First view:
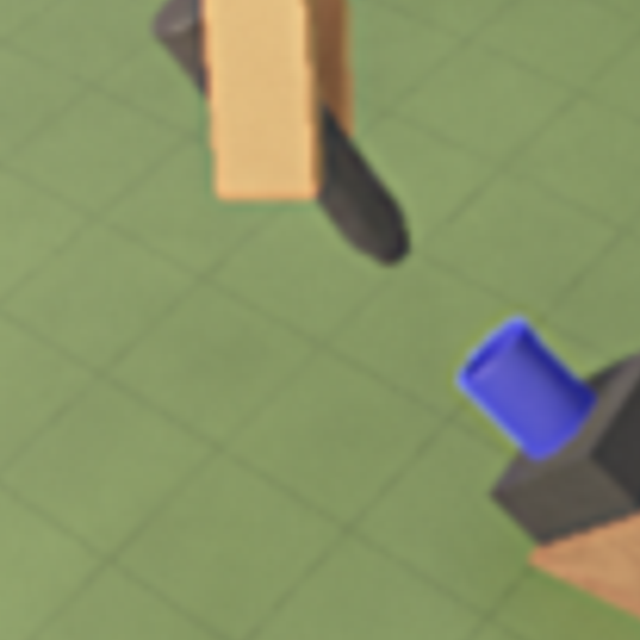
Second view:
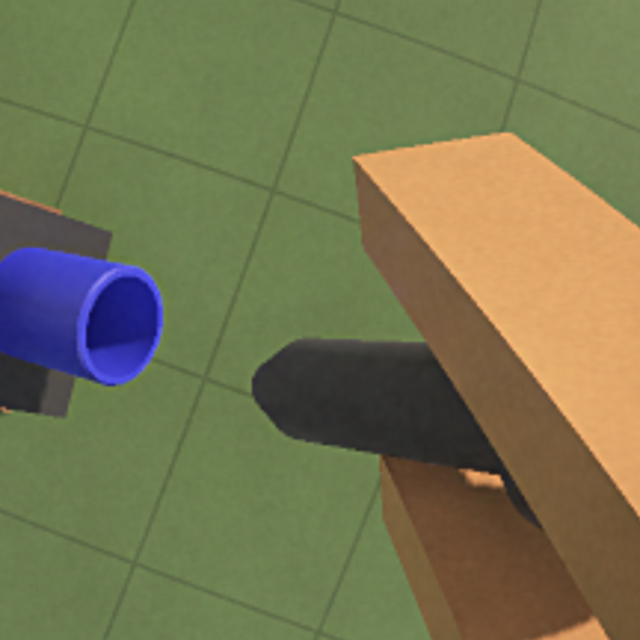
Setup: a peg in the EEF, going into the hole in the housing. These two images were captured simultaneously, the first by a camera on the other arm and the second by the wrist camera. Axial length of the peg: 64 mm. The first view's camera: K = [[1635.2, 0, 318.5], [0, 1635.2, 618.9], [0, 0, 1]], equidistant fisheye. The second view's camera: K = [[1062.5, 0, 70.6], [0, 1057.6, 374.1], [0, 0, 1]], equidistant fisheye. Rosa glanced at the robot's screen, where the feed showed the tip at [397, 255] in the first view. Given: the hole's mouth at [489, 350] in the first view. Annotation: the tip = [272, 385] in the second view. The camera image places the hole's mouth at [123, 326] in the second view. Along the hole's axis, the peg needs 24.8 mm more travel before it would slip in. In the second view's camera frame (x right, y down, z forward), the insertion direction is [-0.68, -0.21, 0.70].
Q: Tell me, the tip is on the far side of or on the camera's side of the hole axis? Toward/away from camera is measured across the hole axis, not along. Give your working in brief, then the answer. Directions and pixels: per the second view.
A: The second view: tip at [272, 385], hole at [123, 326]
The first view: tip at [397, 255], hole at [489, 350]
Let g be the gap along the axis, d the offset away from the second view's camera, and s the offset downward in the second view
s ≈ 2.5 mm
In the second view it looks 20.0 mm out along the axis: 0.73 g + 0.68 d - 0.01 s = 20.0
In the first view it looks 25.0 mm out along the axis: 0.98 g + 0.17 d + 0.12 s = 25.0
Solving: g = 24.7 mm, d = 2.9 mm
Answer: far side
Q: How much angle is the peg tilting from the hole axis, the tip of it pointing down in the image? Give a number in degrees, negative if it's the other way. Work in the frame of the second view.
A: 5
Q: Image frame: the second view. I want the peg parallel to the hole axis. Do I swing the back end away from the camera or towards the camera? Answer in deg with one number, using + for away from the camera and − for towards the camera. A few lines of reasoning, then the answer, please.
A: If it were straight, the peg would be seen about 56° from end-on
It's seen about 34° from end-on
Its back end leans 56 - 34 = 22° towards the camera, so its tip points away from the camera
Answer: 22
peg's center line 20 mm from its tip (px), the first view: [339, 178]
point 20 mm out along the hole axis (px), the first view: [415, 277]
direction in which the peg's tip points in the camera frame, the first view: [0.55, 0.59, 0.60]
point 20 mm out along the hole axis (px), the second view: [236, 355]
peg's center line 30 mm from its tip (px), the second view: [434, 403]
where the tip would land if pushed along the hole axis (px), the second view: [130, 347]
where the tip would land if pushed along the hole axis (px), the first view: [488, 345]
